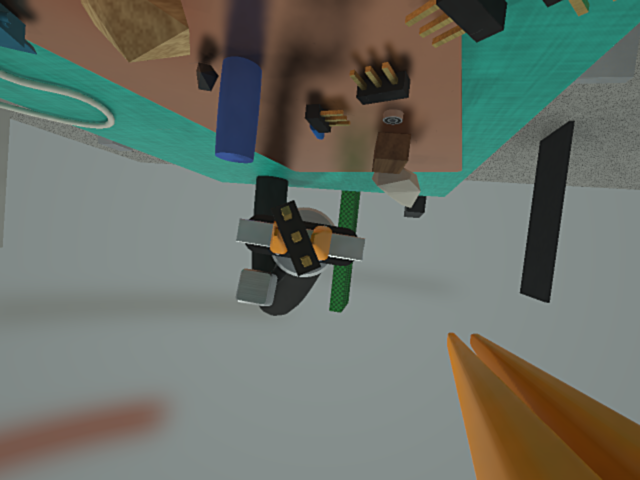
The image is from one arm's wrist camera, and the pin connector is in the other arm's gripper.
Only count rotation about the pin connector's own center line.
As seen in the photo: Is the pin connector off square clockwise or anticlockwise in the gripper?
anticlockwise
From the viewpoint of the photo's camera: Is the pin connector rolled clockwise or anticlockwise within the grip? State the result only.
anticlockwise
